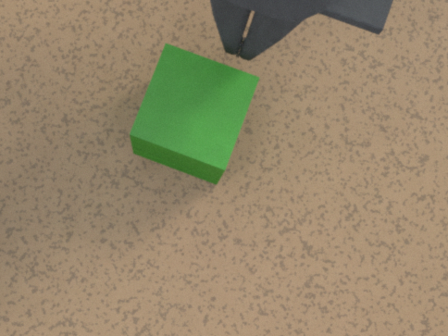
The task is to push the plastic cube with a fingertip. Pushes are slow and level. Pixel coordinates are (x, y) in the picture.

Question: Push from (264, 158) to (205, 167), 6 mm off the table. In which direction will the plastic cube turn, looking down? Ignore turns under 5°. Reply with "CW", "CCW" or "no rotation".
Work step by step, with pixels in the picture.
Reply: In the picture, it goes mostly left.
The center of mass is at (192, 117). Projected to the push's height, it's at (190, 126).
The push's line passes below the center of mass.
Pushing left, below the center of mass, turns it clockwise.
Answer: CW
